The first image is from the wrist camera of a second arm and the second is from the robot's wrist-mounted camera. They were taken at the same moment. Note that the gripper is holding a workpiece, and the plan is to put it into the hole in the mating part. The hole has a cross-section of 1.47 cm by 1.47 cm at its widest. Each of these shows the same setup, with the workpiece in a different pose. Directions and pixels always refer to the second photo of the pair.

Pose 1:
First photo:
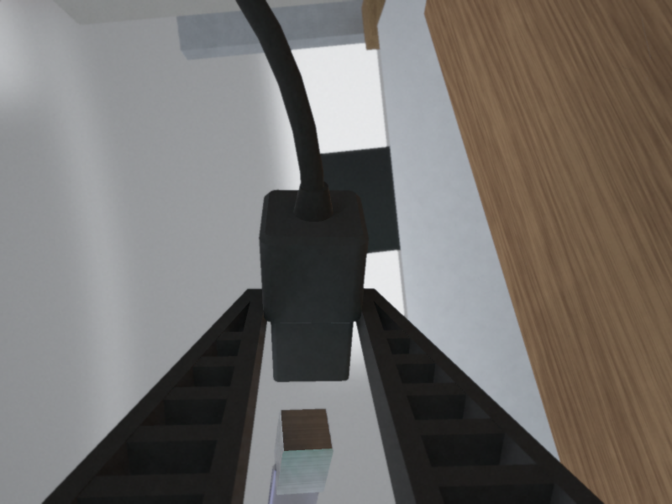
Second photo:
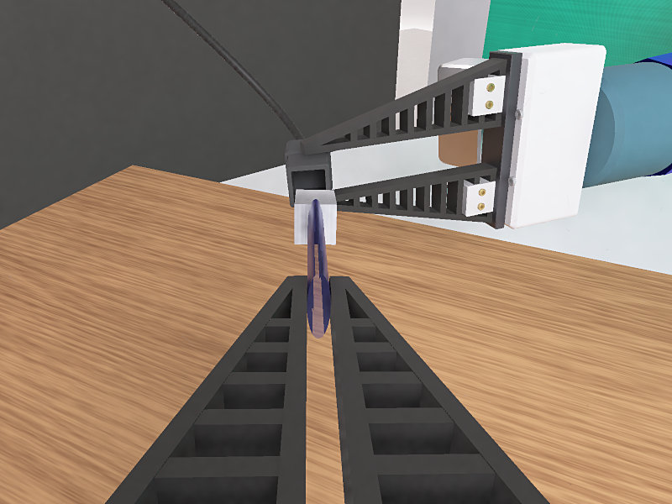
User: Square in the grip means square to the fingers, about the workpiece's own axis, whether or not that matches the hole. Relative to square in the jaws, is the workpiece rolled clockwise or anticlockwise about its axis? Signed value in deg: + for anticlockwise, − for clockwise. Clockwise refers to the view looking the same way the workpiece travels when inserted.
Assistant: 0
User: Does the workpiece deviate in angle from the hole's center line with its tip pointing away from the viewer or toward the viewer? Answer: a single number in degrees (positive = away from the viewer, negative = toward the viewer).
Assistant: +6
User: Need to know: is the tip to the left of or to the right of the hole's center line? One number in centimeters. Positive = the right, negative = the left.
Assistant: +0.20
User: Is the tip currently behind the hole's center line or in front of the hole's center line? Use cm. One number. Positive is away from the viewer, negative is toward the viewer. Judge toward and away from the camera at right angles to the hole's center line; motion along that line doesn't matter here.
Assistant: -0.12
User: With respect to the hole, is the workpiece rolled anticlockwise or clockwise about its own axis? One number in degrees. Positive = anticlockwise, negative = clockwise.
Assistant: -5

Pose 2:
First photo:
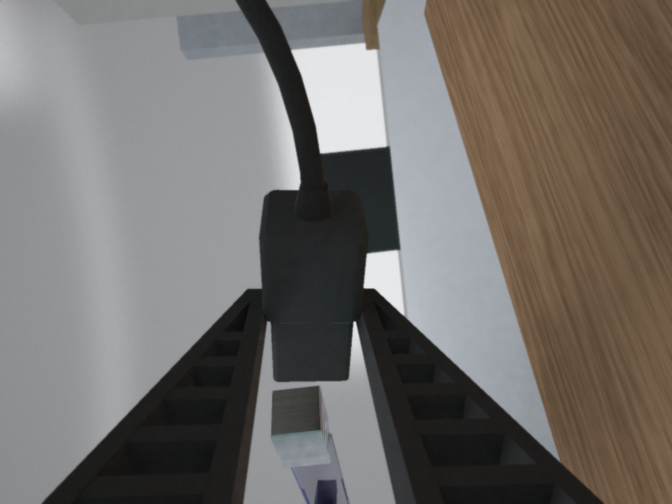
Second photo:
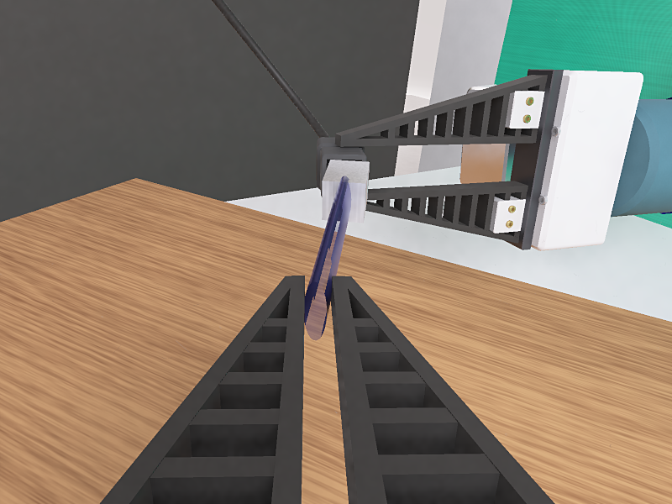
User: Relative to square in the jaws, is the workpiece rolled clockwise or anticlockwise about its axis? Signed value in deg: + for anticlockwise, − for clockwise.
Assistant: +1
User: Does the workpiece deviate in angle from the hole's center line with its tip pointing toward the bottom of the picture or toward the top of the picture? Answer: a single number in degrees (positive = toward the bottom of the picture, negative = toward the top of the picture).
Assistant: -9
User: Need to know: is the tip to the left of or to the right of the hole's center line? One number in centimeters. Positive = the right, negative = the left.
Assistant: +0.07
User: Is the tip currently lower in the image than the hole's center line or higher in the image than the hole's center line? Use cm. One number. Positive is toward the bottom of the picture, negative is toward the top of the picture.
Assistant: -0.41
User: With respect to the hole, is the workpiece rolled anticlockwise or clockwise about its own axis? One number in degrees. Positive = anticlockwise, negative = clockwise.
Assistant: 0

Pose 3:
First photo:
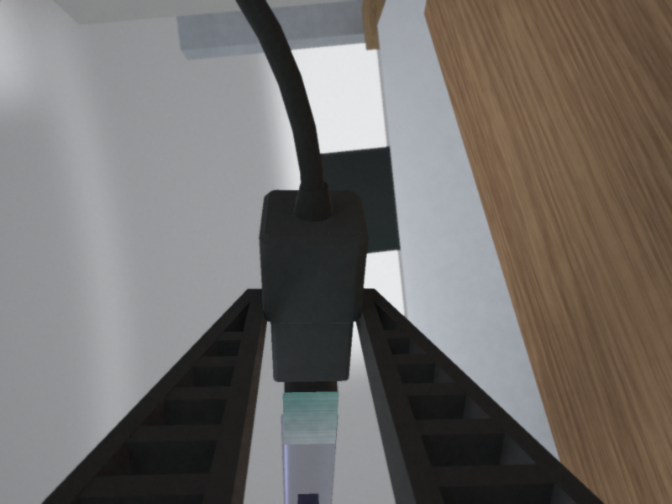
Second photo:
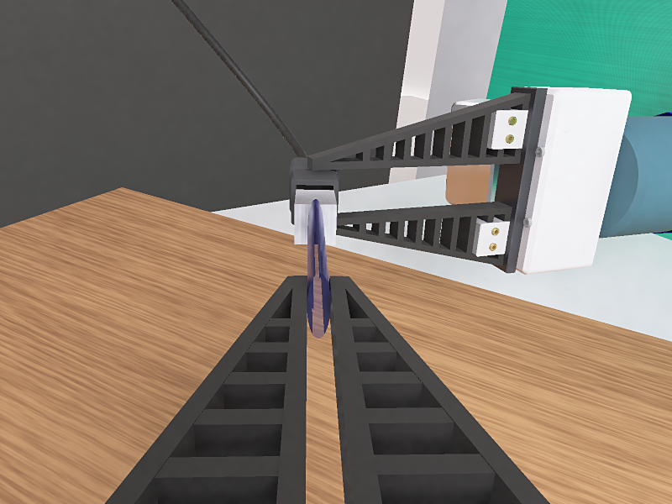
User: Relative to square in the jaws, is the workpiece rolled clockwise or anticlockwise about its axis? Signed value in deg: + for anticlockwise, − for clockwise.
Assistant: 0
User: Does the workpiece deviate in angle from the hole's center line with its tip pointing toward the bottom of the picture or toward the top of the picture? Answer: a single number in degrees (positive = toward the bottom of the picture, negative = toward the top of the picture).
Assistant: 0
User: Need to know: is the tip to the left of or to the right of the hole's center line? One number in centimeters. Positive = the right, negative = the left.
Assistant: 0.00
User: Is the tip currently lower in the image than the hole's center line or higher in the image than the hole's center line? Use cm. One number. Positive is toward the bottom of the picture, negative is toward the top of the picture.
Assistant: 0.00
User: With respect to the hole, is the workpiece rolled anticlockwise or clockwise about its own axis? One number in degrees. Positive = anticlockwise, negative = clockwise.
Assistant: 0

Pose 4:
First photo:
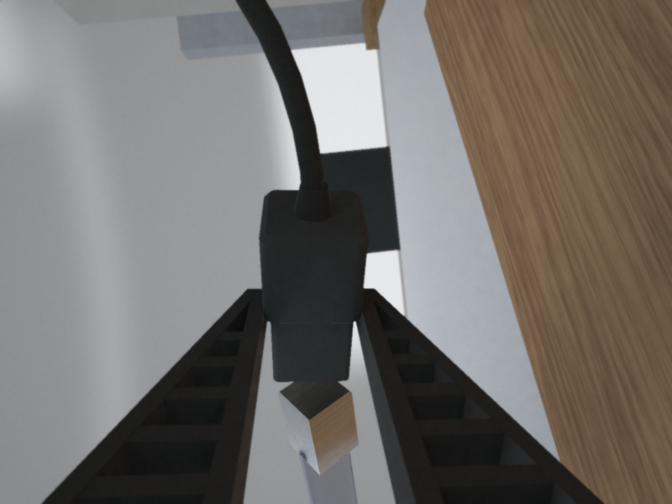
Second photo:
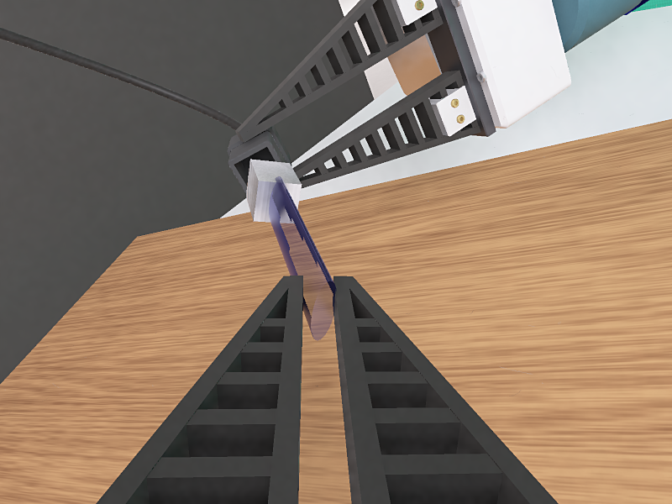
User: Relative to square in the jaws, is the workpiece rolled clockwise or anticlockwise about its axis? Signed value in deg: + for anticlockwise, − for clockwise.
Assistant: -9
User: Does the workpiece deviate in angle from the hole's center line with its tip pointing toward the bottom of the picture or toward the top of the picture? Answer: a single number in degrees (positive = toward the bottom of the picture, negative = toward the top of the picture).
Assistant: -6
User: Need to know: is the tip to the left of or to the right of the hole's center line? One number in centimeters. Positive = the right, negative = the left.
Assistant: +0.27
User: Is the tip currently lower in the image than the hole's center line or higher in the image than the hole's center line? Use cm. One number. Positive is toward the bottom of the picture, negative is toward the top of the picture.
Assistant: -0.02

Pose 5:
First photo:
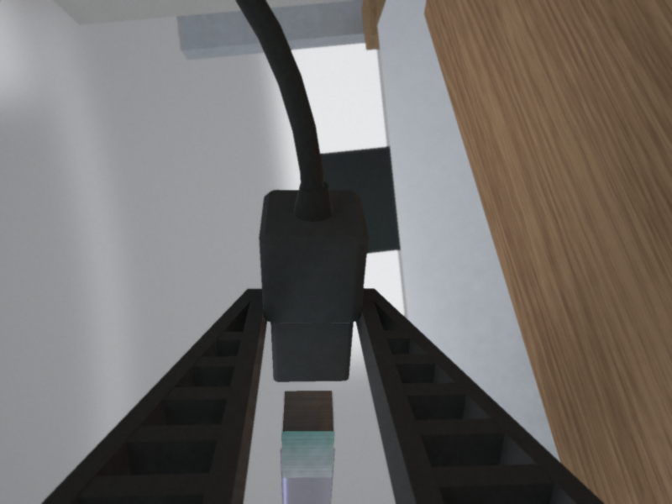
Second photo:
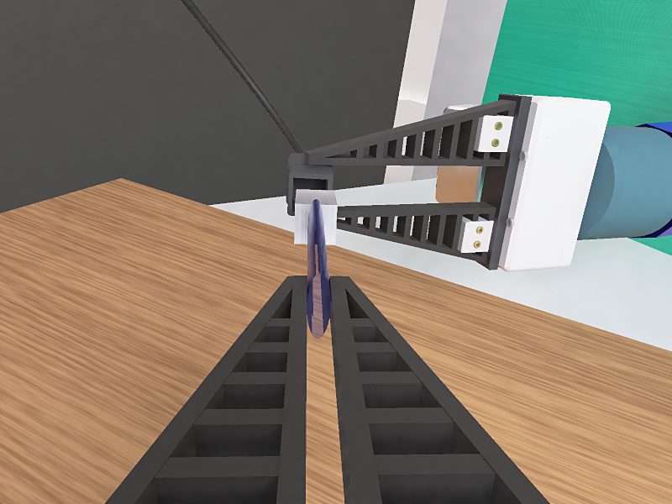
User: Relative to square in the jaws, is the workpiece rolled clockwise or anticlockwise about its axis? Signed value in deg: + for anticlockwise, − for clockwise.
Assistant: -1
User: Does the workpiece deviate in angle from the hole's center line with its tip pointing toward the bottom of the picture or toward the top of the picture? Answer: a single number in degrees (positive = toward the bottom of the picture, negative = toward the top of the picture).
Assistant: 0
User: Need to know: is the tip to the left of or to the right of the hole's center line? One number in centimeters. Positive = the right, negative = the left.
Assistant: +0.19
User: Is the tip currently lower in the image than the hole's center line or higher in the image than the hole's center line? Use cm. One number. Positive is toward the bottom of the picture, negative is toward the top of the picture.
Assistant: -0.04
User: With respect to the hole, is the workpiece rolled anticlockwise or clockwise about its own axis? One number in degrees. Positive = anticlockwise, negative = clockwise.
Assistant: +1
